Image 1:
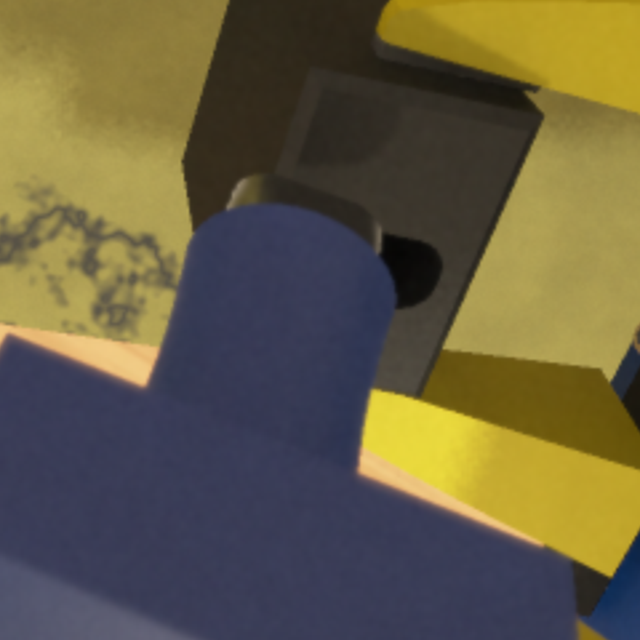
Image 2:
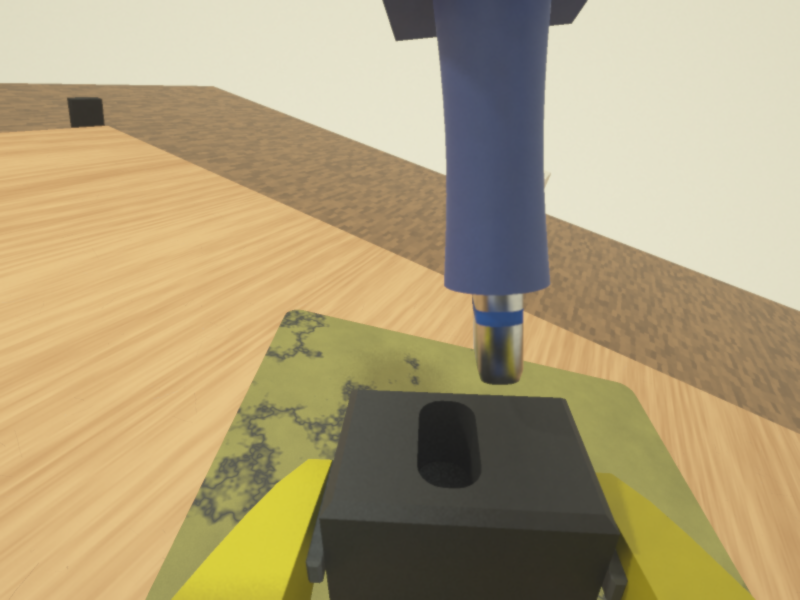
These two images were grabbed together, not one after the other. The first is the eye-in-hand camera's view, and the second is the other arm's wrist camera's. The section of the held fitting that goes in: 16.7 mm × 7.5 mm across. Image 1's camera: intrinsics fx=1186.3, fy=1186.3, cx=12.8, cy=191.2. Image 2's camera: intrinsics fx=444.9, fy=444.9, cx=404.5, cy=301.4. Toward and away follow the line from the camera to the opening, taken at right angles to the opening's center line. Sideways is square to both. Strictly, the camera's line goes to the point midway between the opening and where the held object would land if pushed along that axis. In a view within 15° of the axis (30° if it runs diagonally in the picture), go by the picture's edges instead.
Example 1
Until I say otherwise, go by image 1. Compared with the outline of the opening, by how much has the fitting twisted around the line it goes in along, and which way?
Clockwise, 2°.
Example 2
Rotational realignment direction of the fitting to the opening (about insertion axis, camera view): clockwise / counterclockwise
counterclockwise
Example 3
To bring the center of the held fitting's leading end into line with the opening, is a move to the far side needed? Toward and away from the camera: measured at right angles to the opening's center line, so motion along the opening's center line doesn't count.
Yes
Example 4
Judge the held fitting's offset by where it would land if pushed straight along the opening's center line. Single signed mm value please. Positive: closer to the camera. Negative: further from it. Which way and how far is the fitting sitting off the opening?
13
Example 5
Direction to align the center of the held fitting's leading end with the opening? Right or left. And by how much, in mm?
4 mm right
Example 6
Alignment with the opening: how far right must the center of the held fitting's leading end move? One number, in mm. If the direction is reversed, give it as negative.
4
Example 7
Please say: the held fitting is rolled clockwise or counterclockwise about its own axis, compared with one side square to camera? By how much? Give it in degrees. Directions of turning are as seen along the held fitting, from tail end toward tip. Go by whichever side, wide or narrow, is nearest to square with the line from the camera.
7 degrees clockwise
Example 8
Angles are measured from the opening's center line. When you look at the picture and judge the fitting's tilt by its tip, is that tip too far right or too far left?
The tip is too far right.
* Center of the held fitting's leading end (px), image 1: (306, 212)
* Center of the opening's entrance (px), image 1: (362, 266)
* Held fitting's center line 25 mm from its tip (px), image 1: (273, 334)
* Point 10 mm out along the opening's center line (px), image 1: (380, 310)
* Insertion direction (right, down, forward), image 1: [0.06, -0.45, 0.89]
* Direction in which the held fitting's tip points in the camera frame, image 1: [0.33, -0.45, 0.83]
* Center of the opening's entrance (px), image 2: (448, 439)
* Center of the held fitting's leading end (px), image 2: (496, 368)
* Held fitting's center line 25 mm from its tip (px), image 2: (494, 225)
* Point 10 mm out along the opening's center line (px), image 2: (451, 390)
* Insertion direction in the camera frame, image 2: [-0.01, 0.89, 0.46]
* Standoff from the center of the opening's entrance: 7 mm
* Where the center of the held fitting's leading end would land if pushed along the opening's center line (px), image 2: (493, 398)
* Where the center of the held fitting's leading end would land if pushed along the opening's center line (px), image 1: (297, 186)
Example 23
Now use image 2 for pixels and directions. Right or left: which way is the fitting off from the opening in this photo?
It's off to the right.
